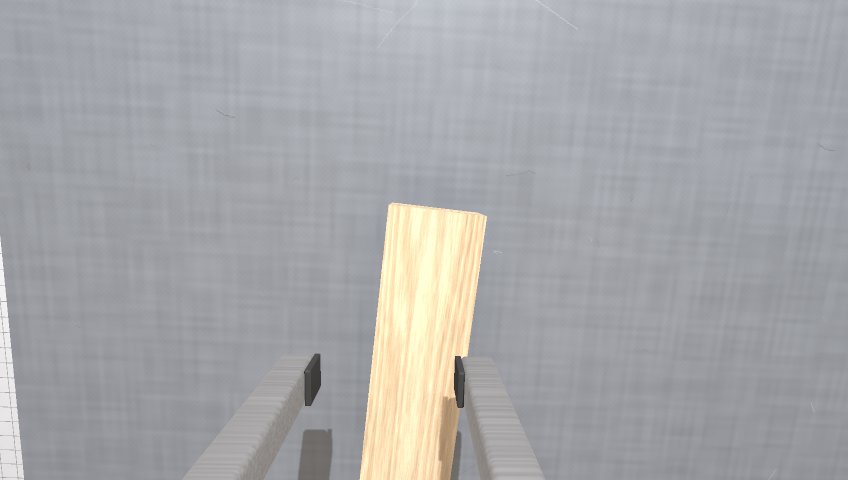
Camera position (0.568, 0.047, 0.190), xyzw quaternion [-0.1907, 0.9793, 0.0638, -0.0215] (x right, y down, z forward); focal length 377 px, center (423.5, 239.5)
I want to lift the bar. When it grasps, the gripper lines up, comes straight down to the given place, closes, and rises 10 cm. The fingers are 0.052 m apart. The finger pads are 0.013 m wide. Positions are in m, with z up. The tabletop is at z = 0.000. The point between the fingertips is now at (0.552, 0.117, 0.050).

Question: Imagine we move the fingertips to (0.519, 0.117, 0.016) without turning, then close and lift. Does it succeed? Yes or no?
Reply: No

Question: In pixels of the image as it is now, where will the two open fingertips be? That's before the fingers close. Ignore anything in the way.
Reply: (404, 361) and (510, 362)

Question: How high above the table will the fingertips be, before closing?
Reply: 0.016 m

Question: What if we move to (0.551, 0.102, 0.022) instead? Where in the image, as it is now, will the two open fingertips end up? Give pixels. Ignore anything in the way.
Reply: (351, 312) and (464, 314)

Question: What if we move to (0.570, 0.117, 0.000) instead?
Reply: (313, 312) and (413, 313)
